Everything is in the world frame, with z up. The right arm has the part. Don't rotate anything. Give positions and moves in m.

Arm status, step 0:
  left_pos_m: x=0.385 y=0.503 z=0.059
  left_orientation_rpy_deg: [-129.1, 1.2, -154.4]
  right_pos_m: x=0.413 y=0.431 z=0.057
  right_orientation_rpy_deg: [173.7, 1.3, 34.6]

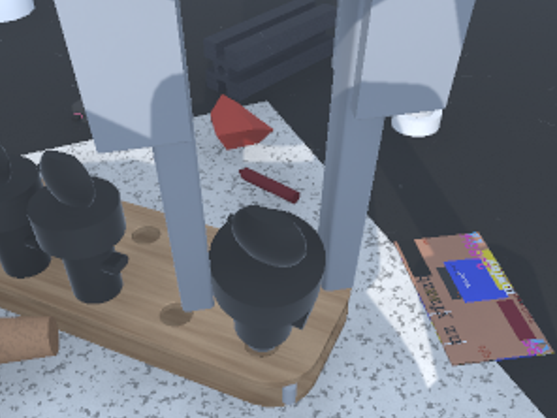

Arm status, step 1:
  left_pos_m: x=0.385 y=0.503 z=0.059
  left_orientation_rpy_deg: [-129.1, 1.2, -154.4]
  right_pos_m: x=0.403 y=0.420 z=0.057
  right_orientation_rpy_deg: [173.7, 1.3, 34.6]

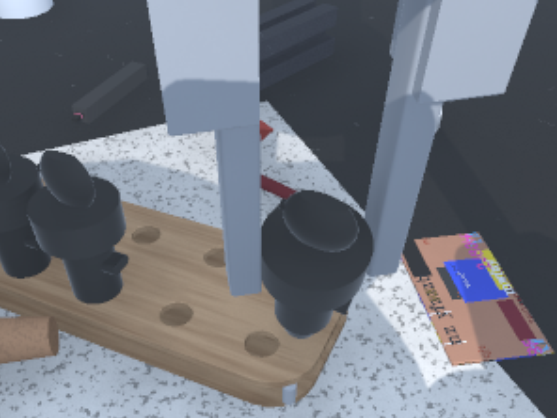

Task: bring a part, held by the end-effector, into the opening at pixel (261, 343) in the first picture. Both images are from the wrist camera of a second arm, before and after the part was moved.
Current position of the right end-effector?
x=0.403 y=0.420 z=0.057

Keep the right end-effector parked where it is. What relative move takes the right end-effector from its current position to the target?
x=0.000 y=0.000 z=0.000

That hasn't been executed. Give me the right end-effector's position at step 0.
x=0.413 y=0.431 z=0.057

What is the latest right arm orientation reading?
[173.7, 1.3, 34.6]
